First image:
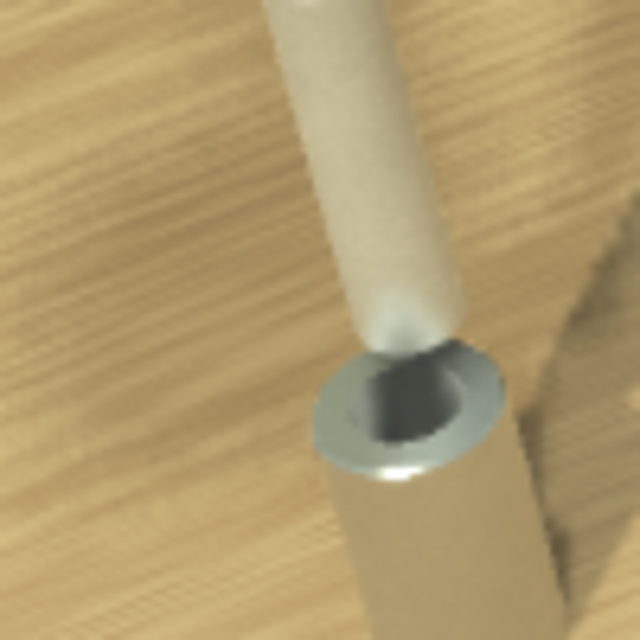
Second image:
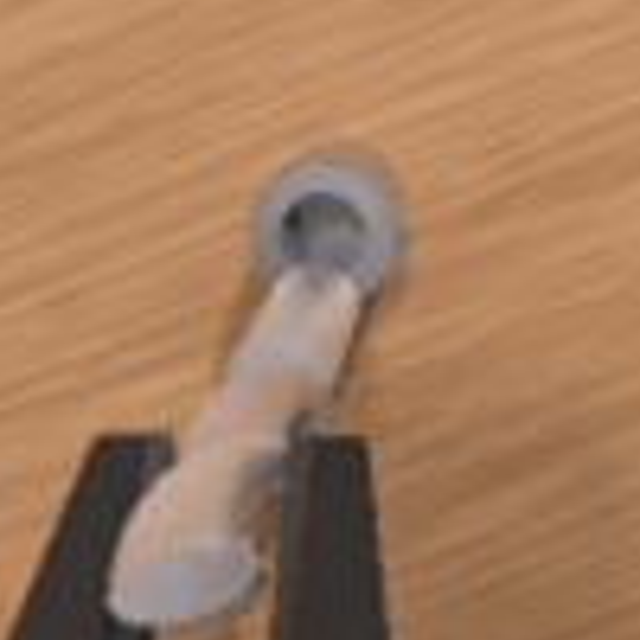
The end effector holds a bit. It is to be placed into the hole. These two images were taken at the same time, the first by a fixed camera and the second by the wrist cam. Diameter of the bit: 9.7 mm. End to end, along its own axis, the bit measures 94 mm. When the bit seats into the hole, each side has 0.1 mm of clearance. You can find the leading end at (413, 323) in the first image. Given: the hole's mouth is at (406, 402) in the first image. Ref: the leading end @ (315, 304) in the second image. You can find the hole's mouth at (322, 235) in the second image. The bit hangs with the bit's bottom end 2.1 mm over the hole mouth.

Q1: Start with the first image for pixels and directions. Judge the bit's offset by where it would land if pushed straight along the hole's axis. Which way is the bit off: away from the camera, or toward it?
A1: away
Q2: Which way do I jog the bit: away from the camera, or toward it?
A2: toward
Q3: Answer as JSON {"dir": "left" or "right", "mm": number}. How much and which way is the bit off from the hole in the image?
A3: {"dir": "right", "mm": 2.3}
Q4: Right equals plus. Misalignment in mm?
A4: 2.3 mm
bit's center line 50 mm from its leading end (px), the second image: (265, 411)
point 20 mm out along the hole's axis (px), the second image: (306, 263)
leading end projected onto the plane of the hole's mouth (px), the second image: (317, 301)
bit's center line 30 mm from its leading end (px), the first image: (341, 62)
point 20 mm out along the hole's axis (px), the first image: (359, 231)
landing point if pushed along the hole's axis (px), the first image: (417, 341)
